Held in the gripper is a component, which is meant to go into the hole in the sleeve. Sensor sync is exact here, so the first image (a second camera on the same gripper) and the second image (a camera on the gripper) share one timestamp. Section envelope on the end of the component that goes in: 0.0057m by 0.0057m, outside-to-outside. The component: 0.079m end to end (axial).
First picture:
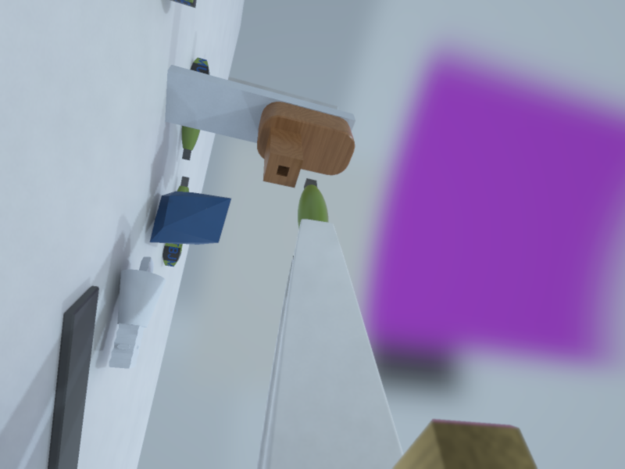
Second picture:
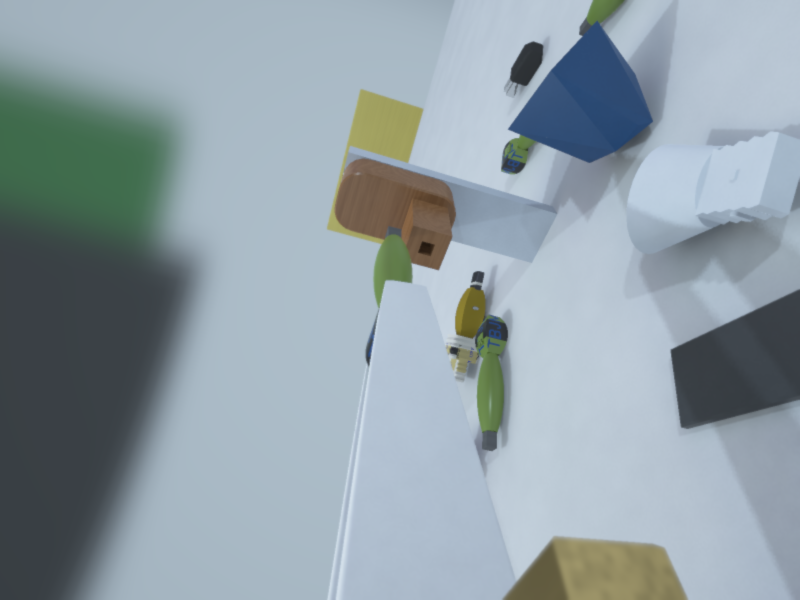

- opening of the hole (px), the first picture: (282, 171)
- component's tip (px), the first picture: (310, 183)
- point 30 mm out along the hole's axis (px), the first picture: (283, 204)
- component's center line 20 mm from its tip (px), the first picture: (311, 203)
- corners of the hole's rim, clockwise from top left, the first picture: (278, 165), (289, 167), (287, 176), (276, 174)
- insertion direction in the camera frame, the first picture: [-0.07, -0.66, 0.75]
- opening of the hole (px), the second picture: (426, 248)
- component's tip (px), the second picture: (393, 233)
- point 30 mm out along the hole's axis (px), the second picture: (429, 286)
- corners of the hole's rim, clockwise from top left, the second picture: (422, 241), (435, 244), (430, 256), (417, 252)
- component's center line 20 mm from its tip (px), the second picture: (393, 258)
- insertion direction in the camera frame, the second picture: [0.01, -0.57, 0.82]
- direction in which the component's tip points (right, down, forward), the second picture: [-0.01, -0.61, 0.79]
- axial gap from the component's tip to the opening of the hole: 1 mm
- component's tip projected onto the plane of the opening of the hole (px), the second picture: (393, 232)
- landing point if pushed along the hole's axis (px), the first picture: (310, 182)
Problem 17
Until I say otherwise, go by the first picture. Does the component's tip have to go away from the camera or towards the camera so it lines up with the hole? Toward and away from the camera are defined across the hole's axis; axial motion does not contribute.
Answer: towards
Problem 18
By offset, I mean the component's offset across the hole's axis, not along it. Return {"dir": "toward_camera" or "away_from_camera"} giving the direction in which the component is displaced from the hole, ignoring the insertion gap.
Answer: {"dir": "away_from_camera"}
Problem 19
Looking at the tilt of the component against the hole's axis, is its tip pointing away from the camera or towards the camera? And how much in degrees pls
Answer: 3° away
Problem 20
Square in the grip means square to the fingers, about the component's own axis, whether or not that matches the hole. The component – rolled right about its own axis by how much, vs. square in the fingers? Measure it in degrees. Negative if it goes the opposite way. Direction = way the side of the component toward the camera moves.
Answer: 5
